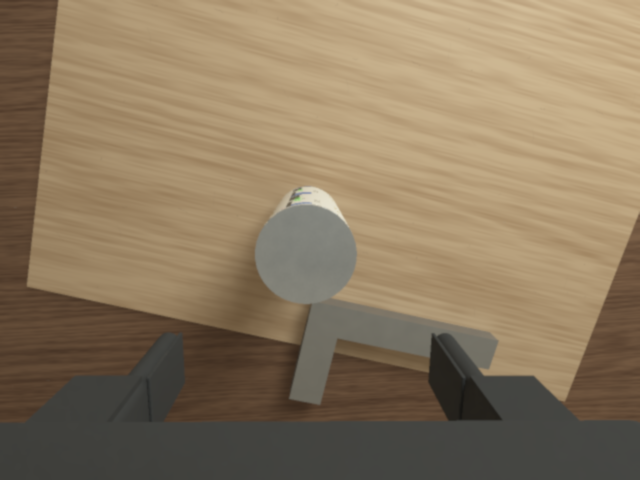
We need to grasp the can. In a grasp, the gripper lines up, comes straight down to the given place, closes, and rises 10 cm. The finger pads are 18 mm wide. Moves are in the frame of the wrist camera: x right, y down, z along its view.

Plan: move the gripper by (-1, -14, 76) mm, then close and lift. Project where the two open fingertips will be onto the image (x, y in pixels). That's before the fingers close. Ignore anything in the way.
(231, 288) and (389, 289)

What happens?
The fingers miss it, and close on air.
